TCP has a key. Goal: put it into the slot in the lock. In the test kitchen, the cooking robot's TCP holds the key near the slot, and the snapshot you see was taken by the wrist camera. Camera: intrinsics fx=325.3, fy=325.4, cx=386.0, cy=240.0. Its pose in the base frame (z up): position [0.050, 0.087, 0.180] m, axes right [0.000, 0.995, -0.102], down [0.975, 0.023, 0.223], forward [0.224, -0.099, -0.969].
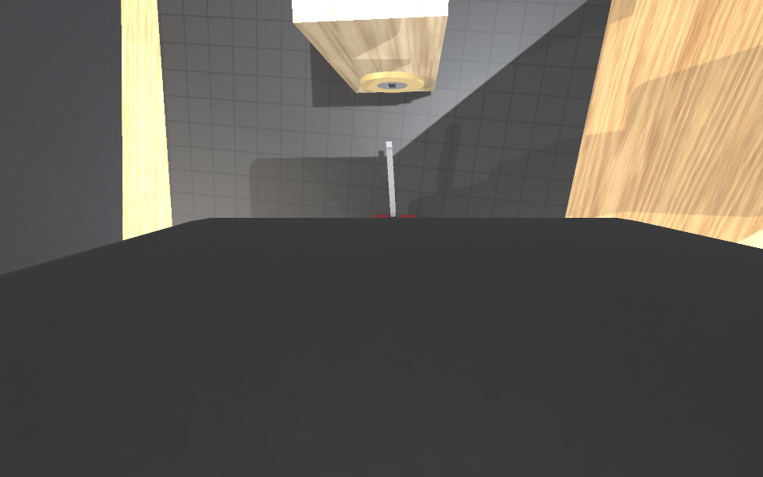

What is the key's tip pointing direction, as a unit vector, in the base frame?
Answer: [-0.98, -0.04, 0.19]
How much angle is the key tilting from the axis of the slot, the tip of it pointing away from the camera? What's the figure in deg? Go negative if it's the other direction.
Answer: -11
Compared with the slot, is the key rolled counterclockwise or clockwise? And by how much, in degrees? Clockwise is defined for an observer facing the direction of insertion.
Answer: Unclear from this view: probably between 10° clockwise and 20° counterclockwise. I'd look again from closer, or from another side.
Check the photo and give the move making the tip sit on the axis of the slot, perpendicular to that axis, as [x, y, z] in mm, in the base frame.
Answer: [0.0, 1.2, -2.2]
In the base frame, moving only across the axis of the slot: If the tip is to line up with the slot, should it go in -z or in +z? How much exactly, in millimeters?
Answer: 2.2 mm -z
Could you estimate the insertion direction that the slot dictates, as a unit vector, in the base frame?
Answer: [-1.00, 0.00, 0.00]
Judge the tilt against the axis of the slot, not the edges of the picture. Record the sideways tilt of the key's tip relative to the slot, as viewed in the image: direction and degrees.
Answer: Left, 4°
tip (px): [388, 141]
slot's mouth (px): [392, 85]
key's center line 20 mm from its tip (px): [391, 186]
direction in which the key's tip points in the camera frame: [-0.06, -0.91, -0.40]
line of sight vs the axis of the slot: 78°
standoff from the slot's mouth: 22.9 mm
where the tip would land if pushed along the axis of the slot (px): [388, 84]
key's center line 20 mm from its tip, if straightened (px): [388, 187]
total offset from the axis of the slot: 2.5 mm
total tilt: 11°
